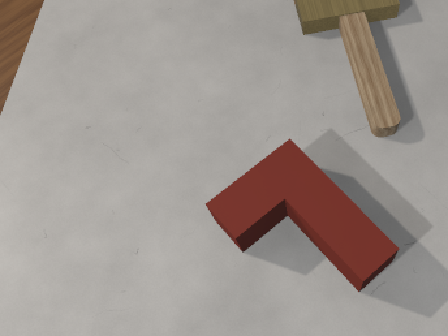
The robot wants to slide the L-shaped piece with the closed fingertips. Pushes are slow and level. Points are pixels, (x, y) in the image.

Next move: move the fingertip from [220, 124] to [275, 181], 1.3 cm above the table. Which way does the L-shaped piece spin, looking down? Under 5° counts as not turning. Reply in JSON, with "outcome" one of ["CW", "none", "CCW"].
{"outcome": "none"}
